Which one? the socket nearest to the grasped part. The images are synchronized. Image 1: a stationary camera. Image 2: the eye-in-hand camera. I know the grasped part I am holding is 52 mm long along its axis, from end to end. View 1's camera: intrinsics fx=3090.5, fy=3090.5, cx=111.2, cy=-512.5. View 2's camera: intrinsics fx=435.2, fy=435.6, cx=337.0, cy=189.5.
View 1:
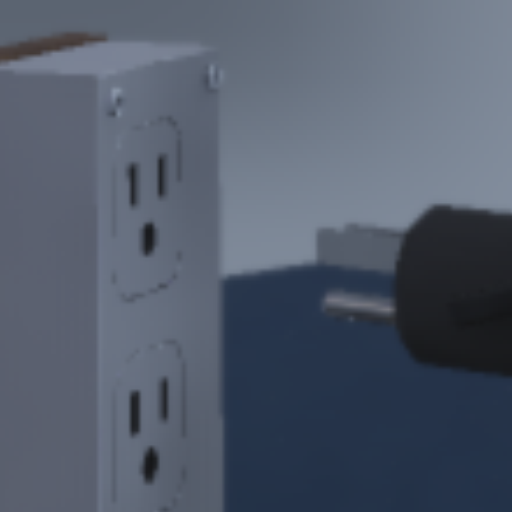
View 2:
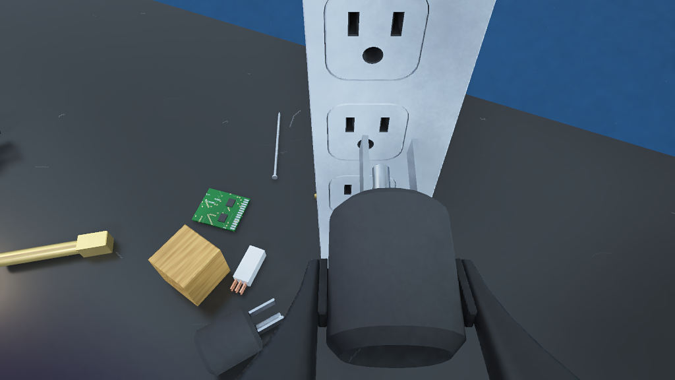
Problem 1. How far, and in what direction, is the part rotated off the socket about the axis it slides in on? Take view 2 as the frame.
5.0 degrees clockwise
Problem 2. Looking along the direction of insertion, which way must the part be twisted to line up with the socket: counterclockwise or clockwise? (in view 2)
counterclockwise
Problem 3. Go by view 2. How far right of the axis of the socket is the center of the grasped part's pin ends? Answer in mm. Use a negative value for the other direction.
0.4
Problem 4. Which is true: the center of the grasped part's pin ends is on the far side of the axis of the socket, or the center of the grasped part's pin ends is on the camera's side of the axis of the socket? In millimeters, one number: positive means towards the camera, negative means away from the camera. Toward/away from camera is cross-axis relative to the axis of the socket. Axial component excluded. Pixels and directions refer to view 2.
-9.5
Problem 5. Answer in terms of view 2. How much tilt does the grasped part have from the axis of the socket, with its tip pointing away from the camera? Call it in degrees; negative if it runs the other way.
-2.2
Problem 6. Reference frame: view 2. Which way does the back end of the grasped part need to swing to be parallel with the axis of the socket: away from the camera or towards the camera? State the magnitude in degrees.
2.2 deg towards
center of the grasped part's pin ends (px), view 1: (329, 270)
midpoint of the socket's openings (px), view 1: (148, 208)
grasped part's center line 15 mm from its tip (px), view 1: (404, 280)
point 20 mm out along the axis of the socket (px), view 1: (243, 215)
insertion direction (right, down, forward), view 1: [-0.89, 0.04, 0.45]
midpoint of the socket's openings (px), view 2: (374, 39)
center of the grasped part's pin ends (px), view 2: (384, 155)
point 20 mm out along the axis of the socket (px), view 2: (377, 85)
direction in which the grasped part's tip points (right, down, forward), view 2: [0.01, -0.85, 0.53]
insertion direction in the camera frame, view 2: [0.00, -0.83, 0.56]
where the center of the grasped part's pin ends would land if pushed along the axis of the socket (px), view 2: (377, 64)
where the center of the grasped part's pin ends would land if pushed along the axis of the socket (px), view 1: (152, 256)
